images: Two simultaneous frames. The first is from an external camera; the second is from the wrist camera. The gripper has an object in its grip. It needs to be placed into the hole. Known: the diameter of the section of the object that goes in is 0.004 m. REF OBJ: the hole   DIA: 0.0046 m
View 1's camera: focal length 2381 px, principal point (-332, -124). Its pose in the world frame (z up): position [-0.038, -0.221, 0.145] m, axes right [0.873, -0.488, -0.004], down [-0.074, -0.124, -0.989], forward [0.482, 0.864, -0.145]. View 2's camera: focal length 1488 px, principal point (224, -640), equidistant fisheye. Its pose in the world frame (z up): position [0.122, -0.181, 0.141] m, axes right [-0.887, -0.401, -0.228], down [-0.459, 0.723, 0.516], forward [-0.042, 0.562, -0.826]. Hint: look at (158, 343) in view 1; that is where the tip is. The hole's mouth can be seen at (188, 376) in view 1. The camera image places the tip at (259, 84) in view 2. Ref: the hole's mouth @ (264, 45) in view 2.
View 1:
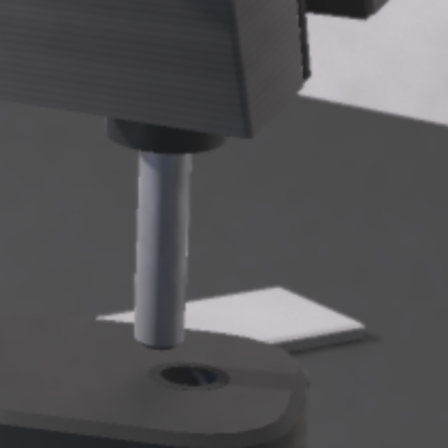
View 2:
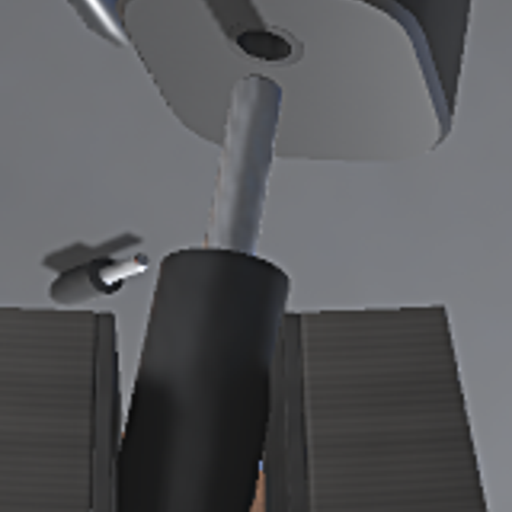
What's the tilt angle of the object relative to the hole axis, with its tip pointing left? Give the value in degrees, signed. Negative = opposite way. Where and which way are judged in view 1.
0
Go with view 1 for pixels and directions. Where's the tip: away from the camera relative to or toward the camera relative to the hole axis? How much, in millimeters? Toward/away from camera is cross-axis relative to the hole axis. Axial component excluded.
away, 1 mm
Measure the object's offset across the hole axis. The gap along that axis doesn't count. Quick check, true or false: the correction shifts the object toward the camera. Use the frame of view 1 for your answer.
True
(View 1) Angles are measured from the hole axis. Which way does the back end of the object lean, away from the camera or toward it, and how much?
Toward the camera, 5 degrees.
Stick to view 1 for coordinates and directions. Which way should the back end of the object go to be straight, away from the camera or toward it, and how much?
Away from the camera, 5 degrees.
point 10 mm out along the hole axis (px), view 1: (192, 257)
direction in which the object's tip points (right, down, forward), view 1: [0.01, 0.97, 0.23]
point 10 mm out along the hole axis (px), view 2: (236, 148)
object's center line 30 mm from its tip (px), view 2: (197, 418)
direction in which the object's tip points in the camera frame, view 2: [0.16, -0.49, 0.86]
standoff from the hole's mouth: 2 mm
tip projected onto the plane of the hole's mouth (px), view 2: (265, 61)
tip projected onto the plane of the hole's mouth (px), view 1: (158, 370)
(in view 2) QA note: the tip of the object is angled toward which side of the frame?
Left
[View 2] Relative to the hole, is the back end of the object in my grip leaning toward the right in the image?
Yes
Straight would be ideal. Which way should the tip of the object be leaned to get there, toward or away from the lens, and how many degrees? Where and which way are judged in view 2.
Toward the lens, 3°
